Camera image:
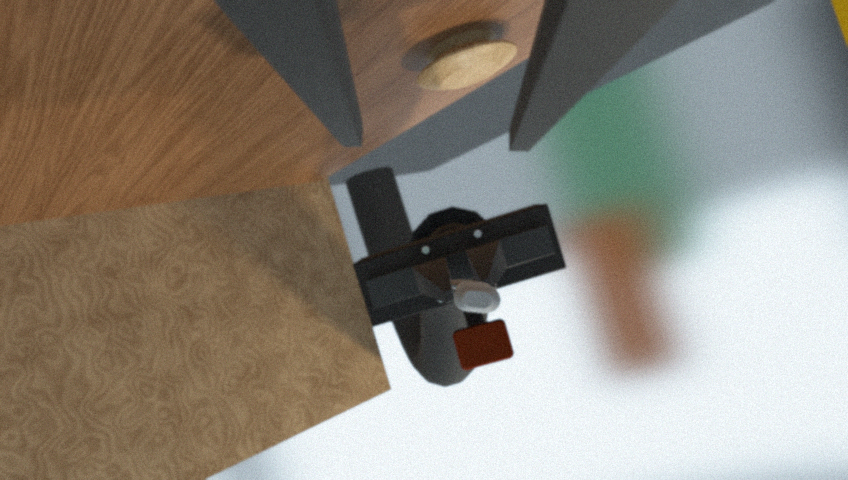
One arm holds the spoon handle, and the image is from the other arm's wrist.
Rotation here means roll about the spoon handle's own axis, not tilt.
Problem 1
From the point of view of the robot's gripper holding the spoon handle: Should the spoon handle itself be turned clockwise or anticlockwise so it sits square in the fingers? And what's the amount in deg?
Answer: Clockwise, 23 degrees

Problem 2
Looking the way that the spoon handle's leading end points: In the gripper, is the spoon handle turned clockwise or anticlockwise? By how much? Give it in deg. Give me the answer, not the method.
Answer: Anticlockwise, 23 degrees
